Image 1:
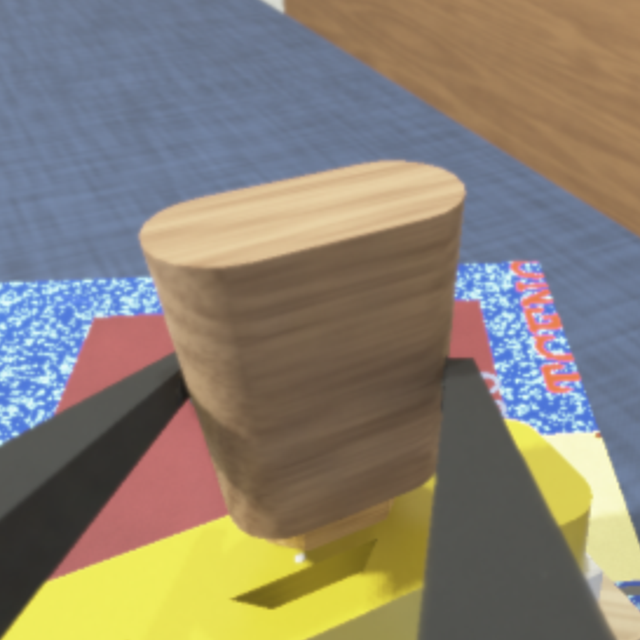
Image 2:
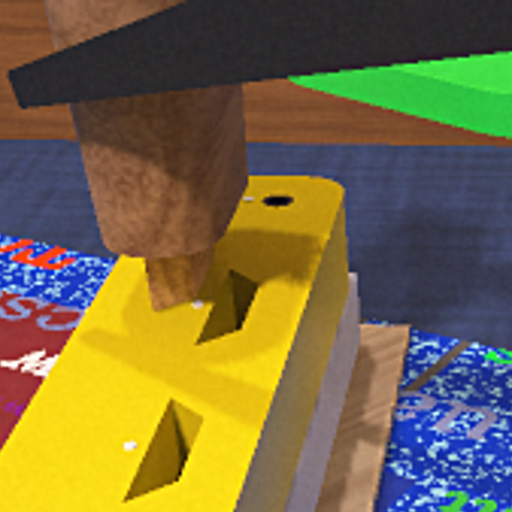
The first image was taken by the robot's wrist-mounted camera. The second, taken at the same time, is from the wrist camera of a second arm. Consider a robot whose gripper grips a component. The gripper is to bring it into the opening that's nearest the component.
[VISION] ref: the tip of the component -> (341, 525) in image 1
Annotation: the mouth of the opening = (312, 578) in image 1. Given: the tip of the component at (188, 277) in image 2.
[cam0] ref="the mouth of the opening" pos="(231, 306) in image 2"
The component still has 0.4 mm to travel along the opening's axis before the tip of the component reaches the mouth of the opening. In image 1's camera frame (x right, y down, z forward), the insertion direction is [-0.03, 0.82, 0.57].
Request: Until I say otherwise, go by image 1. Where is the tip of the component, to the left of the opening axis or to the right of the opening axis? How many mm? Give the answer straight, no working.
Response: Right, 7.3 mm

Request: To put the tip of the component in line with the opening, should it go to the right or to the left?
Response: Left

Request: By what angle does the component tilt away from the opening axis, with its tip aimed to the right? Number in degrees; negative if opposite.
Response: 0

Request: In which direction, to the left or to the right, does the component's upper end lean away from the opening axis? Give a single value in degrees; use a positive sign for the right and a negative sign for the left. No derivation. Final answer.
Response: 0

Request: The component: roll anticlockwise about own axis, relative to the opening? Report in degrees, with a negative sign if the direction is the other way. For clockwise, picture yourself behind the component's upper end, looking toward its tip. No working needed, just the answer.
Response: 1

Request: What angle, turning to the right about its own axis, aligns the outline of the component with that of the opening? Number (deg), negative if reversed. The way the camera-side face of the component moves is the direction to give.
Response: -1

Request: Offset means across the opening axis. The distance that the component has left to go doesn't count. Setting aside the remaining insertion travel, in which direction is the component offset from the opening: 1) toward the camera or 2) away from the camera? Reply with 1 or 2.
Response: 2

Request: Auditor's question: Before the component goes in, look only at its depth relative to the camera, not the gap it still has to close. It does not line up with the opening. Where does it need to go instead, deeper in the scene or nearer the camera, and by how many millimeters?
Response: Nearer the camera, 13.5 mm
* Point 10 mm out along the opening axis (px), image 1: (307, 544)
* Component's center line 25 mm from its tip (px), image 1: (333, 437)
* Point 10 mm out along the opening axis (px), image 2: (225, 253)
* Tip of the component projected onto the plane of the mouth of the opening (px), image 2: (188, 279)
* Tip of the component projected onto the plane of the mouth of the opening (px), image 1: (341, 527)
